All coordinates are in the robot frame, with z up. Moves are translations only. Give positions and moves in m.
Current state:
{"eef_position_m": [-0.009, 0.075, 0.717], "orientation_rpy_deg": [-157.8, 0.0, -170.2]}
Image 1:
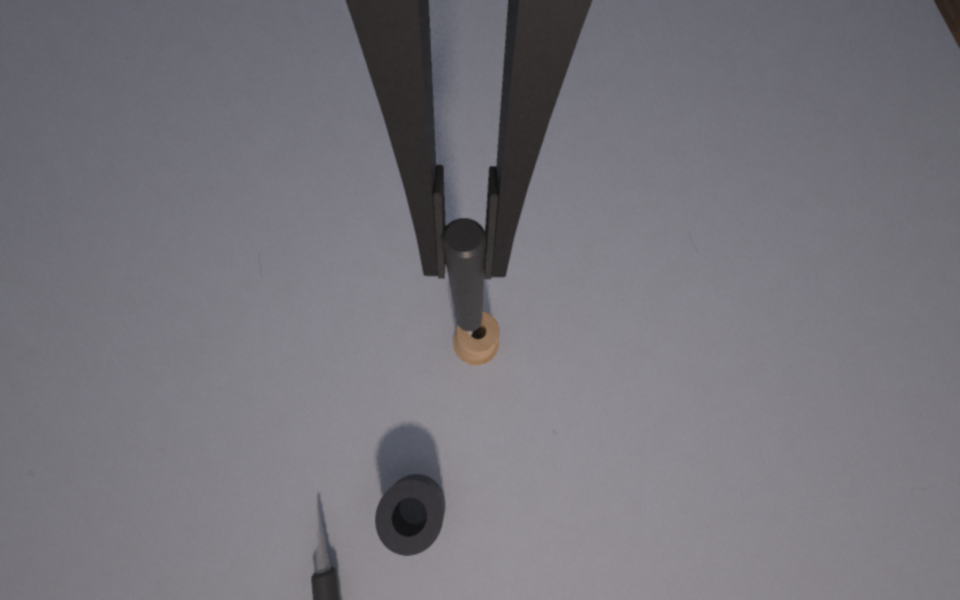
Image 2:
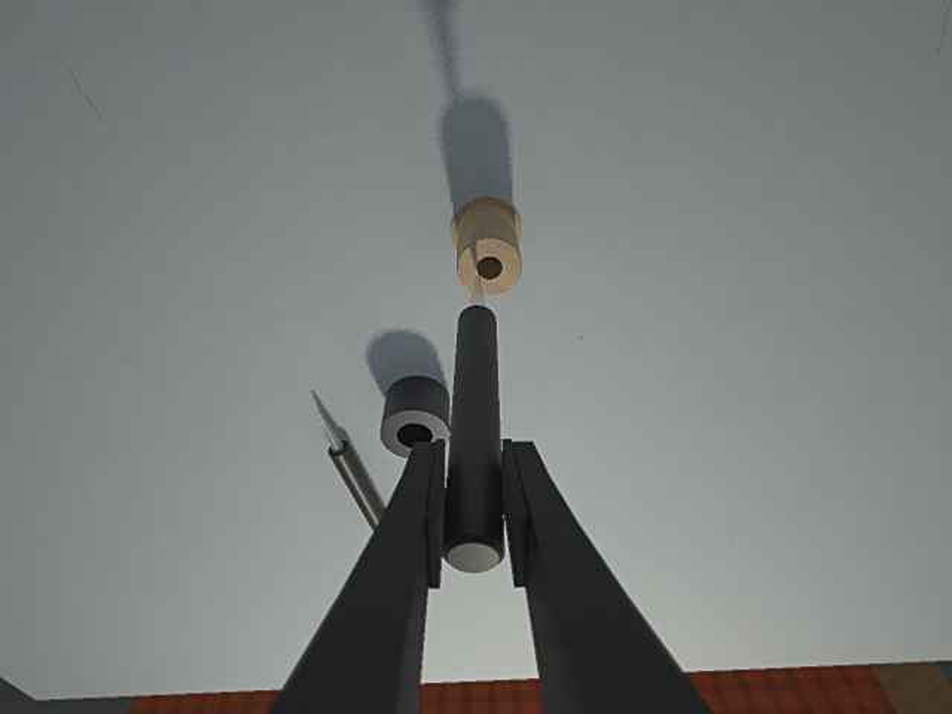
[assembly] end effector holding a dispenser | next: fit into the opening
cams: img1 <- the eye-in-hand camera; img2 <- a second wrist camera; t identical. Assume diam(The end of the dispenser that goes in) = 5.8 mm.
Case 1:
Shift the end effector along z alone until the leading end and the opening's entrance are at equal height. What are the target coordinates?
[-0.009, 0.075, 0.715]

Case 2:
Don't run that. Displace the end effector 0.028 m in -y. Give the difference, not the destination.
[0.000, -0.028, 0.000]
